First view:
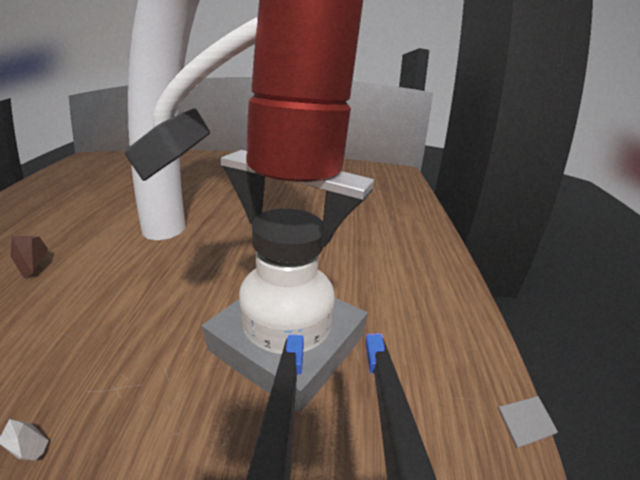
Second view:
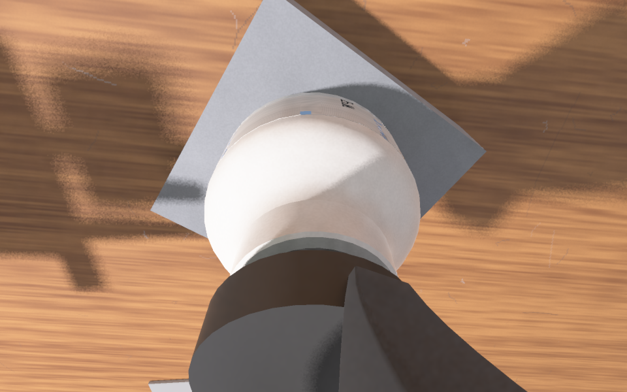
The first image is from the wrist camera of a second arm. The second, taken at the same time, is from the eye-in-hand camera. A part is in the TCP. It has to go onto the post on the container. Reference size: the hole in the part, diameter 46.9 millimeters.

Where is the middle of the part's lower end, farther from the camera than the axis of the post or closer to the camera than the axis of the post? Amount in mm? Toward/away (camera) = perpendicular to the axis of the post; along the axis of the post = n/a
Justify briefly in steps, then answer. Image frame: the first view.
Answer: The first view: leading end at [287, 242], post at [287, 251]
The second view: leading end at [313, 329], post at [314, 305]
Let g be the gap along the axis, d the offset away from the first view's camera, and s the offset to the right in the first view
s ≈ 0.4 mm
In the first view it looks 6.3 mm out along the axis: 0.85 g + 0.52 d = 6.3
In the second view it looks -0.2 mm across the axis (right is positive): 1.0 d + 0.06 s = -0.2
Solving: g = 7.5 mm, d = -0.2 mm
=> 0.2 mm closer

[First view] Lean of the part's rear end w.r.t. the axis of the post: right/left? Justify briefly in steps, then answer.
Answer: Leading end at [287, 242]
10 mm back along its center line: [288, 230]
If it were straight, that would be at [288, 229]
The difference has a component of 0.6 px right
At about 1.44 px/mm, that's 0.6 / 1.44 = 0.4 mm
Its rear end leans asin(0.4 / 10) = 2° that way, so its leading end points left
=> right

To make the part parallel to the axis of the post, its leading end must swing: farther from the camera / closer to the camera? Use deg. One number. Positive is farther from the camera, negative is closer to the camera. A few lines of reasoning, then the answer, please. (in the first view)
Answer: Leading end at [287, 242]
10 mm back along its center line: [288, 230]
If it were straight, that would be at [288, 229]
The difference has a component of 0.2 px closer to the camera
At about 0.67 px/mm, that's 0.2 / 0.67 = 0.3 mm
Its rear end leans asin(0.3 / 10) = 2° that way, so its leading end points farther from the camera
=> -2
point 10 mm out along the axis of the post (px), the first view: [287, 239]
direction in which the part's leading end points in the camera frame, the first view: [-0.11, 0.85, 0.52]
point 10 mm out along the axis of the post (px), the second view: [314, 337]
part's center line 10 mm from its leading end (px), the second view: [313, 368]
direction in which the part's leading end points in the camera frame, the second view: [0.00, -0.54, 0.84]
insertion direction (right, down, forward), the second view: [-0.02, -0.50, 0.87]
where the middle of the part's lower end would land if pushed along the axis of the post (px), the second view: [313, 306]
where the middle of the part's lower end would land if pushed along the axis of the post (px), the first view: [287, 251]
